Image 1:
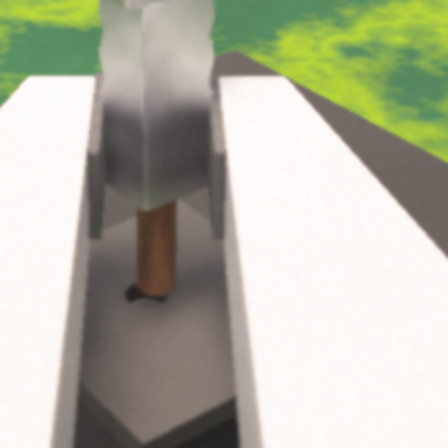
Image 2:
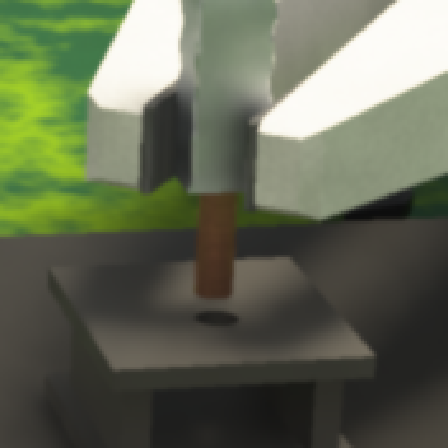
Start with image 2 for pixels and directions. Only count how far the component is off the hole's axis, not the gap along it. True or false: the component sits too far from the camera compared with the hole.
True
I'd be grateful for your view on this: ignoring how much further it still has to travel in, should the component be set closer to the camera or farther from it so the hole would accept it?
closer
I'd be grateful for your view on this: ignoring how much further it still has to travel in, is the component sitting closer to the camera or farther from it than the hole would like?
farther
